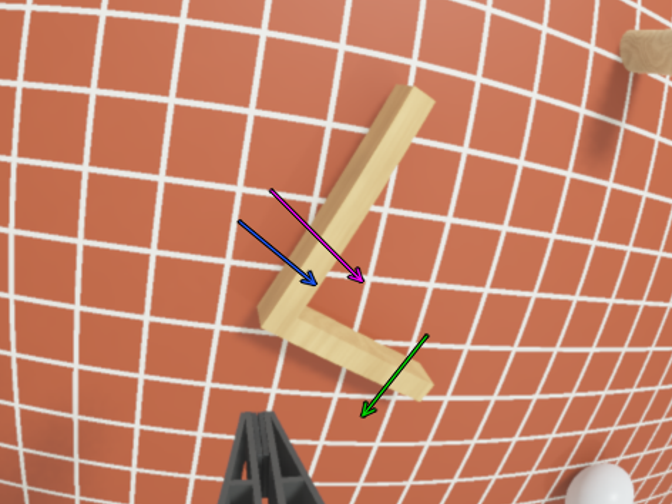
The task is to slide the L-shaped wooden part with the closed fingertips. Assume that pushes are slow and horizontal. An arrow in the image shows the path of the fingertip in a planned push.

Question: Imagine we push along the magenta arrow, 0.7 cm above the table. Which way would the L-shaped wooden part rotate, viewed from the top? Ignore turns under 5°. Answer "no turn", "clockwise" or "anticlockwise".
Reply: no turn
